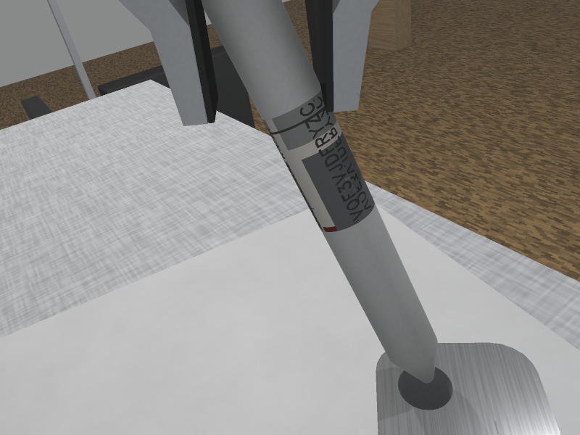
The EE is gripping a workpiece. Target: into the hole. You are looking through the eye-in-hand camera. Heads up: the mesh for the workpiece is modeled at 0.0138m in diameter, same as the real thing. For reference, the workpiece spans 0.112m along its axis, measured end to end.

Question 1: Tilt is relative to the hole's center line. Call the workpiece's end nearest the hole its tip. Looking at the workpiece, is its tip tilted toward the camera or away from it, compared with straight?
toward
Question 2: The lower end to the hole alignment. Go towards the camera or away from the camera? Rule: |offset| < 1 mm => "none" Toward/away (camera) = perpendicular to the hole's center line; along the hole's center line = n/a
Towards
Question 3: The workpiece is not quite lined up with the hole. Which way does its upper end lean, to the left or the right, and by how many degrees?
To the left, 20°
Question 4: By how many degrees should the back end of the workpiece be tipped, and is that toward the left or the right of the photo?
20°, toward the right.
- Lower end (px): (427, 378)
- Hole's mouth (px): (424, 386)
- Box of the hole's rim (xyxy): [398, 364, 452, 409]
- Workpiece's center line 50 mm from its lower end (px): (356, 235)
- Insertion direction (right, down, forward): [0.15, 0.81, 0.57]
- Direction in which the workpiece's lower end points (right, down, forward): [0.45, 0.81, 0.39]
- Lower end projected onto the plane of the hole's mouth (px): (427, 379)
